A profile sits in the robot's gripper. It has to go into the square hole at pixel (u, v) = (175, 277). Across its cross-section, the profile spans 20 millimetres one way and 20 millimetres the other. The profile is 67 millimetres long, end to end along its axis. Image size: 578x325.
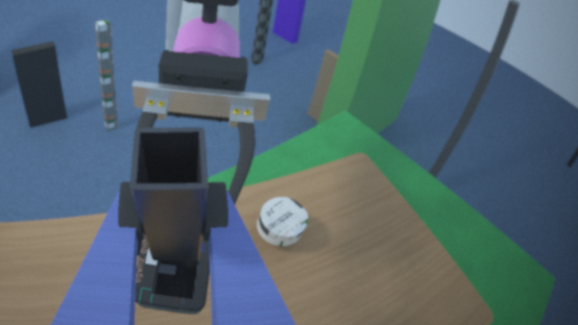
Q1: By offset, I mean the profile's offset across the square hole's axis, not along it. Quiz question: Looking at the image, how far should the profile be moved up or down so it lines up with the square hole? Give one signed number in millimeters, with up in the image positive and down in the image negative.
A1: -12 mm
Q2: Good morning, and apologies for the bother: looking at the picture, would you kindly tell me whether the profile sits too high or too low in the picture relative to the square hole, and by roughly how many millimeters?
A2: Too high, by 12 mm
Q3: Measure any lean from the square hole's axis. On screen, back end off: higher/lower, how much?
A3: Higher, 2.8°
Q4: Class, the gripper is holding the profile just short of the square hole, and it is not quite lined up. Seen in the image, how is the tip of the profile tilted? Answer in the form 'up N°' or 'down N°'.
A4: down 2.8°
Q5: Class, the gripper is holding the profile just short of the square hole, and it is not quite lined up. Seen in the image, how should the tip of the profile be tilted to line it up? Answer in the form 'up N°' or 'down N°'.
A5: up 2.8°
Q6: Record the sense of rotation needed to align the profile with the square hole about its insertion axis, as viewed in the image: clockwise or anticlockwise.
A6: clockwise
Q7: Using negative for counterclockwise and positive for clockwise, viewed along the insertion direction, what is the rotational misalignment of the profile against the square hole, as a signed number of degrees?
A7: -8.7°
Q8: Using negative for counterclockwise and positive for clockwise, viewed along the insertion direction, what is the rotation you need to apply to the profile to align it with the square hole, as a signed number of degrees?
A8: +8.7°
